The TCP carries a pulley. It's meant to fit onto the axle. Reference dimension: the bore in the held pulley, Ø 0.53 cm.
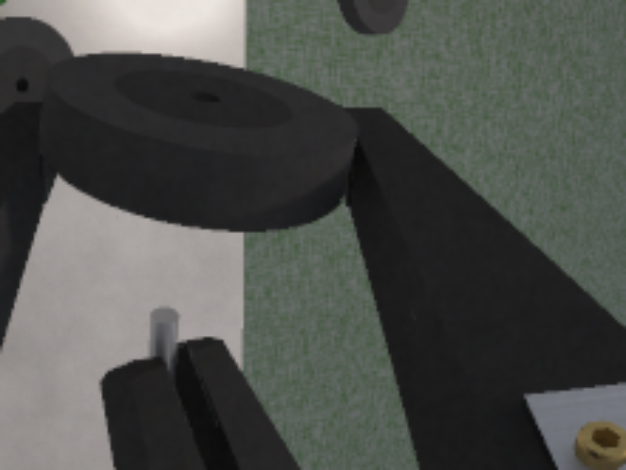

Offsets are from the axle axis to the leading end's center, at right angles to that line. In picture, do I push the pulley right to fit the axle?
No
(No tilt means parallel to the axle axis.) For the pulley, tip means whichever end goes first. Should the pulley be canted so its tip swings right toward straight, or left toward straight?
Right
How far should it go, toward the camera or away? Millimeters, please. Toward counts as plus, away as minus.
+2.1 mm
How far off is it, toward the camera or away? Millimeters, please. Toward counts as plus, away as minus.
-2.1 mm
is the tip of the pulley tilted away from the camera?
no
